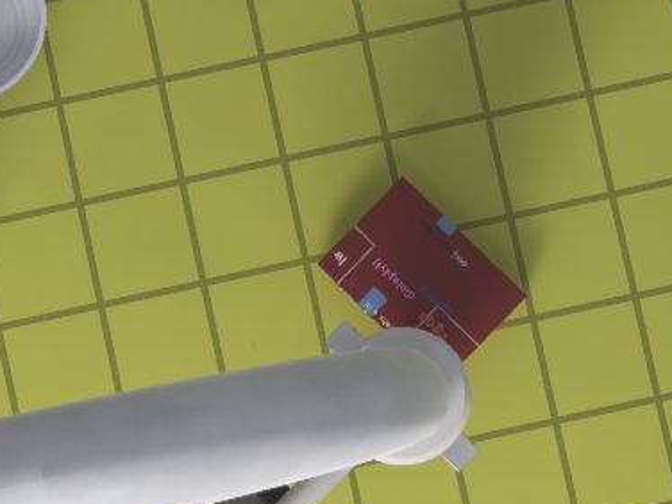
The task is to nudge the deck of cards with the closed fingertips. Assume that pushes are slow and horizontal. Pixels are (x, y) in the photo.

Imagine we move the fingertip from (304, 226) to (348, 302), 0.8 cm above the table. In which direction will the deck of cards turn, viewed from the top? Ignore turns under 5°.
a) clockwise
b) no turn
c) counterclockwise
c
